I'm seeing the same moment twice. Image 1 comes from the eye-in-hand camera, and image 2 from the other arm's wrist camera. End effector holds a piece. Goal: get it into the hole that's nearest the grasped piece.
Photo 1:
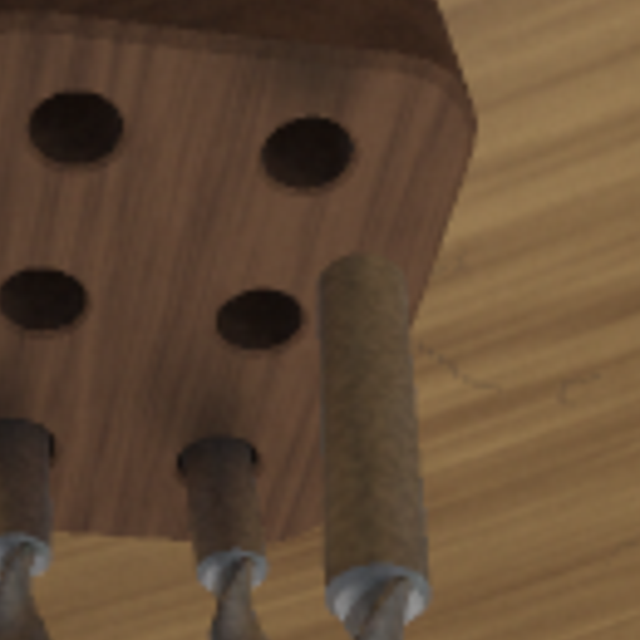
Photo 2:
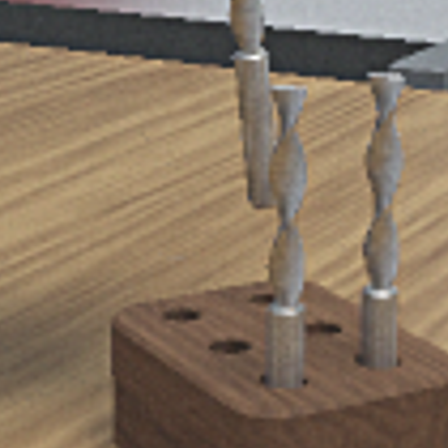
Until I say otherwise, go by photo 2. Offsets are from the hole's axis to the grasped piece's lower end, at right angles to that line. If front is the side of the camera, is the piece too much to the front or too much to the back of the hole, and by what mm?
Too much to the back, 2.8 mm.
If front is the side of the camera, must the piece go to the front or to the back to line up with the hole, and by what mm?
To the front, 2.8 mm.
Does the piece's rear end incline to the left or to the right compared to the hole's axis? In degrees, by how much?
Left, 6.0°
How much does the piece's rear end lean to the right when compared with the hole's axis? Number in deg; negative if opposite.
-6.0
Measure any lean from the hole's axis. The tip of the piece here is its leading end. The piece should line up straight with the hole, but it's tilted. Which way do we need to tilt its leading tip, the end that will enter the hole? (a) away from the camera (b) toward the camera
b
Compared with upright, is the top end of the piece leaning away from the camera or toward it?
toward
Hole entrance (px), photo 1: x=308, y=157
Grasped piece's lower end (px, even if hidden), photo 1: x=361, y=280
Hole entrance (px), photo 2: x=267, y=297
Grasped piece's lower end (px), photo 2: x=265, y=204
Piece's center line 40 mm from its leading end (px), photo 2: x=245, y=5
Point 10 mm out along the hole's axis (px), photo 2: x=268, y=249
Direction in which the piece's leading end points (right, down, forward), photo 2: [0.11, 0.93, 0.34]
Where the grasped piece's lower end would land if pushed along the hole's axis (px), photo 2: x=264, y=292
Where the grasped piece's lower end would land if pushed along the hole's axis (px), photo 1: x=327, y=132
